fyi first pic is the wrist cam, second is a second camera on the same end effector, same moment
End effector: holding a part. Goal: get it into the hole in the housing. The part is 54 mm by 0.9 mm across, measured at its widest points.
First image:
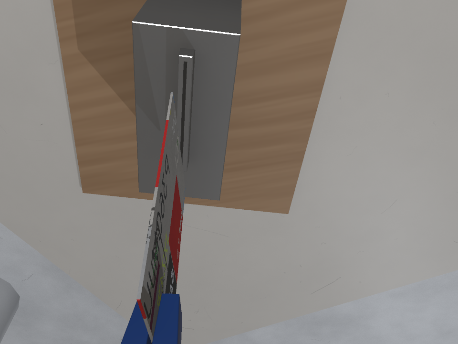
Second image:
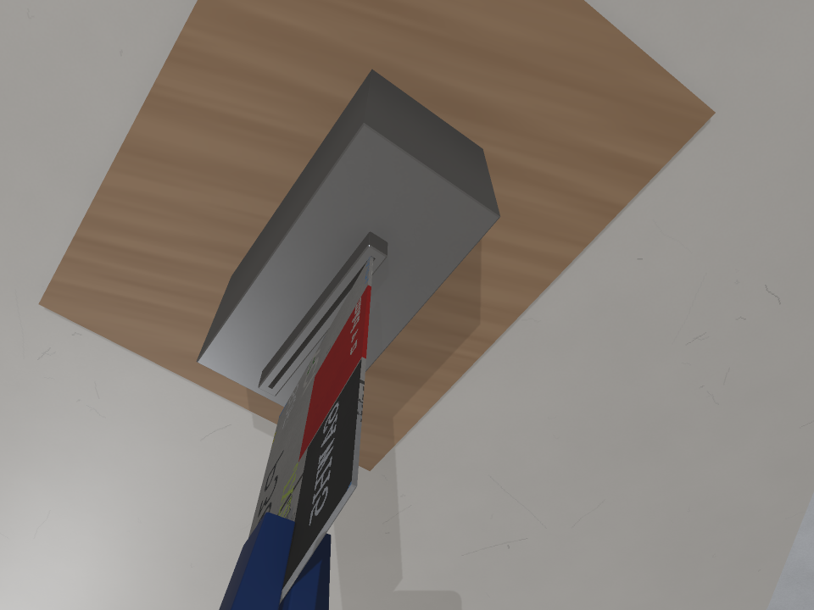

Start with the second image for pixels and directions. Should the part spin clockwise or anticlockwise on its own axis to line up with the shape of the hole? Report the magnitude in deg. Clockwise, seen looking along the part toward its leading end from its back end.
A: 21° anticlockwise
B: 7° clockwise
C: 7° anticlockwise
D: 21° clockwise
B
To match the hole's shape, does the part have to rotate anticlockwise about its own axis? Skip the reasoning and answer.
no
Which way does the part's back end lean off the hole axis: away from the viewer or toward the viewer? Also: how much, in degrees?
toward, 7°
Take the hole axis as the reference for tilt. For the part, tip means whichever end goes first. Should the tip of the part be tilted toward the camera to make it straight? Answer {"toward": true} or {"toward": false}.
{"toward": true}
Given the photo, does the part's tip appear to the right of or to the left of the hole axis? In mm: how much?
right, 2 mm
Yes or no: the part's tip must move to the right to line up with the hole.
no
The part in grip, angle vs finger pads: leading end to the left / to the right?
right
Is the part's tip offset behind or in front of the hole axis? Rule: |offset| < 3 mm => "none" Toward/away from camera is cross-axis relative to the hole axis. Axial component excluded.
in front
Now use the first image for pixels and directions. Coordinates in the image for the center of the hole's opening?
(182, 119)
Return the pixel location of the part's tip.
(178, 145)
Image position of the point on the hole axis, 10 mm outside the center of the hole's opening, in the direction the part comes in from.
(180, 131)
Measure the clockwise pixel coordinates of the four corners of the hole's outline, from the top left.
(183, 63), (187, 63), (182, 166), (179, 166)
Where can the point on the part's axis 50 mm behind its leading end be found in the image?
(167, 241)
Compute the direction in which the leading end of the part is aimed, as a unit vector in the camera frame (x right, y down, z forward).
[-0.01, -0.70, 0.72]
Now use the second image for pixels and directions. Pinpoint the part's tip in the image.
(323, 340)
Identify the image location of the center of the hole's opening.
(318, 326)
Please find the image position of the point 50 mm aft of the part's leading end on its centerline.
(301, 460)
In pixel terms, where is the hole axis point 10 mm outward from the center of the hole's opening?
(314, 347)
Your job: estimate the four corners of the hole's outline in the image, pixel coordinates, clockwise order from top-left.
(369, 258), (373, 260), (273, 387), (269, 384)
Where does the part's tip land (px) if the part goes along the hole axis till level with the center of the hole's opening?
(328, 313)
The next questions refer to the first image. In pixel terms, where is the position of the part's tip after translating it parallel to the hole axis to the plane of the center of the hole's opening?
(182, 129)
